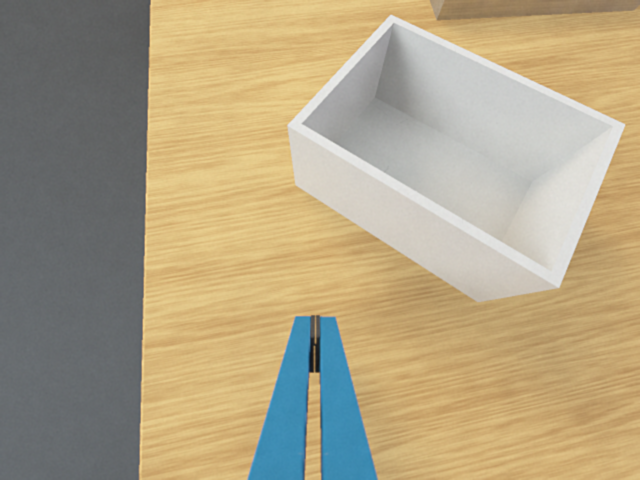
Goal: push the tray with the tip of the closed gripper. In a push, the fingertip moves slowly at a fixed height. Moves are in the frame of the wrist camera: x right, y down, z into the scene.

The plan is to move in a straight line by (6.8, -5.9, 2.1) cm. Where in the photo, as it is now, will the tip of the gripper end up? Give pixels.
(449, 201)

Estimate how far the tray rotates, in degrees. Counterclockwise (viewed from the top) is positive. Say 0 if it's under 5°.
26

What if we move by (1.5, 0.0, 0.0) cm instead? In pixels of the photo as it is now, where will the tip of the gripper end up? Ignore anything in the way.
(349, 330)
